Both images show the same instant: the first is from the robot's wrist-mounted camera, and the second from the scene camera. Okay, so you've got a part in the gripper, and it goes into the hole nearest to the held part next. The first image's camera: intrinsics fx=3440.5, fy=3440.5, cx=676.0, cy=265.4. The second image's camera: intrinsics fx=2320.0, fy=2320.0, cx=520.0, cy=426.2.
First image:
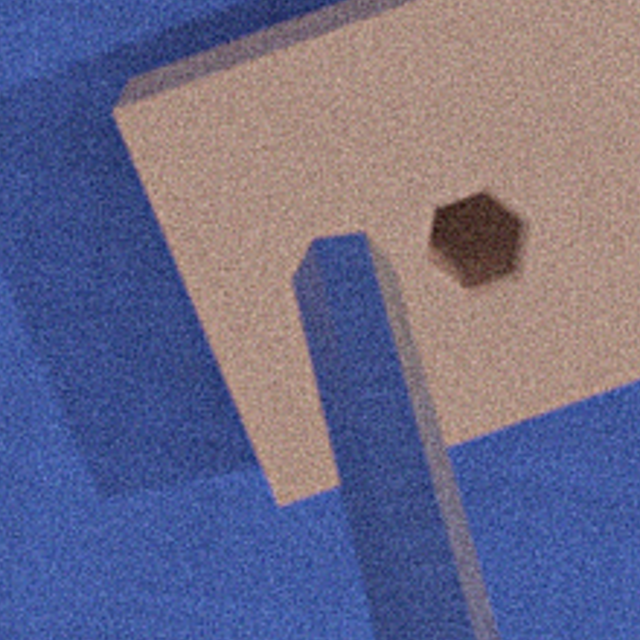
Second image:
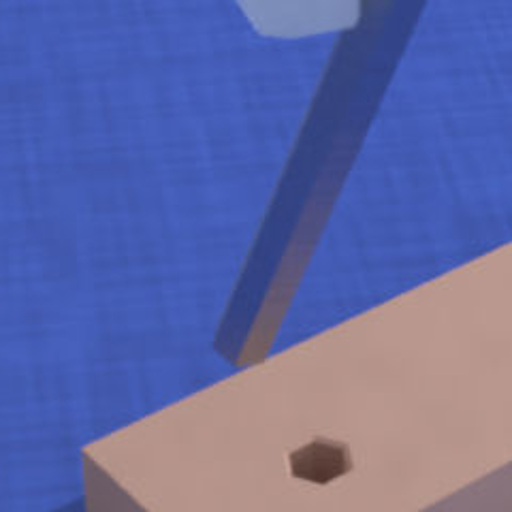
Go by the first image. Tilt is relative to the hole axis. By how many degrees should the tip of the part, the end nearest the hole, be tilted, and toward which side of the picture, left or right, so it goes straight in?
13° to the right

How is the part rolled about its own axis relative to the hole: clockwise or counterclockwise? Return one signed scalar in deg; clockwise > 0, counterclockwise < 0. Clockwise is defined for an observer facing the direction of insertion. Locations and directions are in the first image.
+16

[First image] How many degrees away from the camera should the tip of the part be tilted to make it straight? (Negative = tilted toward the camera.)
15°

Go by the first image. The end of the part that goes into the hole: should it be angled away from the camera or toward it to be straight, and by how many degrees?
Away from the camera, 15°

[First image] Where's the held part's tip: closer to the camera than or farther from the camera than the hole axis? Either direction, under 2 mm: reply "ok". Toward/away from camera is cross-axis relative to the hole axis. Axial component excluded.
ok

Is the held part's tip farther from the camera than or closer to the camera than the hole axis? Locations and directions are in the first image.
Closer

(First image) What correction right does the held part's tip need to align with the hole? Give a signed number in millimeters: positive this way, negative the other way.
+7.5
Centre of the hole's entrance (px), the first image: [474, 242]
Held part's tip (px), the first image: [341, 268]
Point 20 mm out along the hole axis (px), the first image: [466, 340]
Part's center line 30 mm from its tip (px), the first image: [425, 590]
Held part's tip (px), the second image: [239, 345]
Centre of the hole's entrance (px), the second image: [318, 459]
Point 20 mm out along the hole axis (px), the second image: [321, 300]
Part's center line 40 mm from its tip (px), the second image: [364, 56]
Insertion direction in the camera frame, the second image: [-0.07, 0.75, 0.66]
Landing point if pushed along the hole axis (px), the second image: [240, 457]
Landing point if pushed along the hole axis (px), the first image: [355, 203]

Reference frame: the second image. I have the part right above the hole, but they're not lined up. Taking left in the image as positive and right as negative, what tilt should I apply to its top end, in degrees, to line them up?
15°
